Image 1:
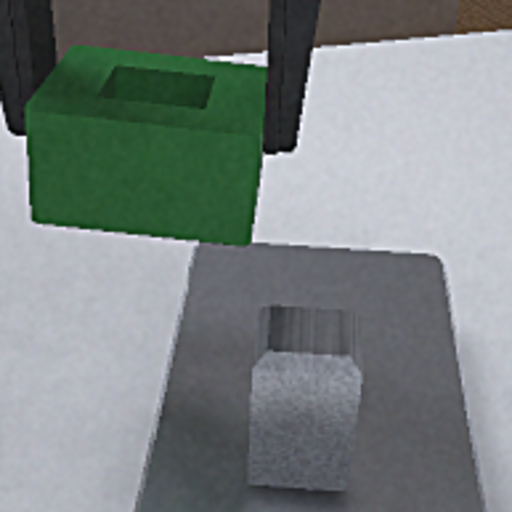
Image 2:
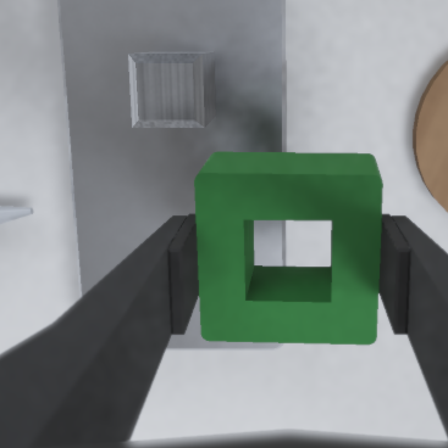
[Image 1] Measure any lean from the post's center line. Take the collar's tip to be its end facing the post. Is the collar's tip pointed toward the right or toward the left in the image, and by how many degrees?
Toward the left, 3°
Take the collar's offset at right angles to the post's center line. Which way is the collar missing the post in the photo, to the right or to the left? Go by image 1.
It's missing it to the left.
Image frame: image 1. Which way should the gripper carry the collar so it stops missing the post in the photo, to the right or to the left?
It should carry it to the right.
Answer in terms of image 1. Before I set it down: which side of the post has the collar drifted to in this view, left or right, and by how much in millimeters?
Left, 25.9 millimeters
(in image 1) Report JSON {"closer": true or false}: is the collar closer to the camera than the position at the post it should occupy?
{"closer": false}
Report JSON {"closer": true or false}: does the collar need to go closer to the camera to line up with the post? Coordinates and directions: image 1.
{"closer": true}
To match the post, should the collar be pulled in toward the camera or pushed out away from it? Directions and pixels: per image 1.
Pulled in
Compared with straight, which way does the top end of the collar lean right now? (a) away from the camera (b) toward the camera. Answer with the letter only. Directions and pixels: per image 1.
a
